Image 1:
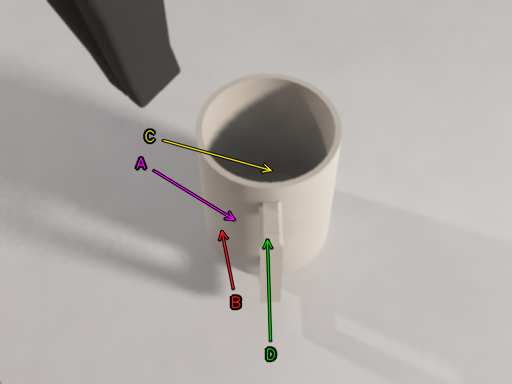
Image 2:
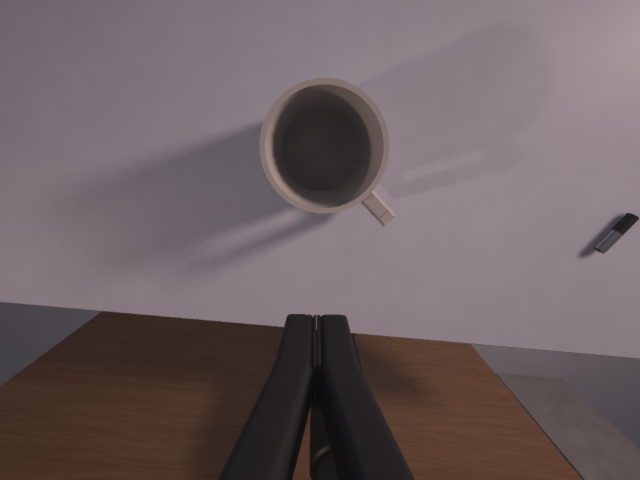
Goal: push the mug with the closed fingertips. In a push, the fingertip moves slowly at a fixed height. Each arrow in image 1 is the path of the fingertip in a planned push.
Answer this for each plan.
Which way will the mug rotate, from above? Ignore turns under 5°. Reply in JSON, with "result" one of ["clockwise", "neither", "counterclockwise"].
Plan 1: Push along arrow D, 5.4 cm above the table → {"result": "neither"}
